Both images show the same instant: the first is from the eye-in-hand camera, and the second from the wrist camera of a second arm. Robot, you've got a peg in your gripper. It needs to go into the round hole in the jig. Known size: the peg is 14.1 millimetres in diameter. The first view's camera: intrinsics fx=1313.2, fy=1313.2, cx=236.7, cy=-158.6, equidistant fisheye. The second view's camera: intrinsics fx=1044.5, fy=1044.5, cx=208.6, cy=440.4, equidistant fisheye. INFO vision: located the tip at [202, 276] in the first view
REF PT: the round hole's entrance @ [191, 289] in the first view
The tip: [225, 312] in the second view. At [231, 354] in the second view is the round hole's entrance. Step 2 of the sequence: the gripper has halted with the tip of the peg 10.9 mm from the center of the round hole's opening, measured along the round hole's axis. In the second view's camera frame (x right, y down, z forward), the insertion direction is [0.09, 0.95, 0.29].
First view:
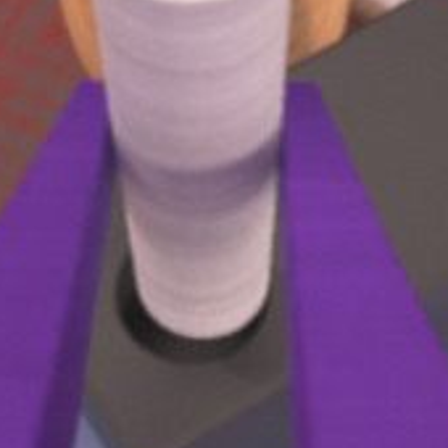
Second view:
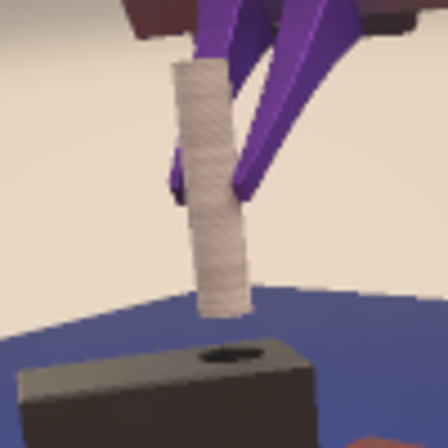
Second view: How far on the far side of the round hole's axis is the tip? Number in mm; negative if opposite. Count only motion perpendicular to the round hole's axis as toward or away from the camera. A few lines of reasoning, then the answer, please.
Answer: The second view: tip at [225, 312], round hole at [231, 354]
The first view: tip at [202, 276], round hole at [191, 289]
Let g be the gap along the axis, d the offset away from the second view's camera, and s the offset to the right in the second view
s ≈ -0.7 mm
In the second view it looks 11.2 mm out along the axis: 0.98 g + 0.22 d = 11.2
In the first view it looks 1.3 mm out along the axis: 0.33 g - 0.91 d - 0.26 s = 1.3
Solving: g = 10.8 mm, d = 2.7 mm
Final answer: 2.7
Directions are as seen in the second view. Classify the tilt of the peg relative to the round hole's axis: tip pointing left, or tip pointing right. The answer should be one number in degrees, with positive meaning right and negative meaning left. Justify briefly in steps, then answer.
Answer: Tip at [225, 312]
50 mm back along its center line: [205, 121]
If it were straight, that would be at [208, 121]
The difference has a component of 3.3 px left
At about 3.93 px/mm, that's 3.3 / 3.93 = 0.8 mm
Its top leans asin(0.8 / 50) = 1° that way, so its tip points right
Final answer: 1
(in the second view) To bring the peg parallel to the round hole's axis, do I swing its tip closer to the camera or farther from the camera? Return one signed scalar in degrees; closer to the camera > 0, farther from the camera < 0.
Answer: 1
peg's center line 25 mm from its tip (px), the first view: [198, 179]
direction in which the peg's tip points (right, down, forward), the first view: [-0.01, 0.64, 0.76]
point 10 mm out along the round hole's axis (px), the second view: [228, 316]
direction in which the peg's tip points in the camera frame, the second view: [0.10, 0.94, 0.31]
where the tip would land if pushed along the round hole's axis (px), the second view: [229, 352]
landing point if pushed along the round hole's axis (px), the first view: [205, 307]
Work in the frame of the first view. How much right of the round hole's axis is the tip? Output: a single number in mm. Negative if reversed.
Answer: 1.4
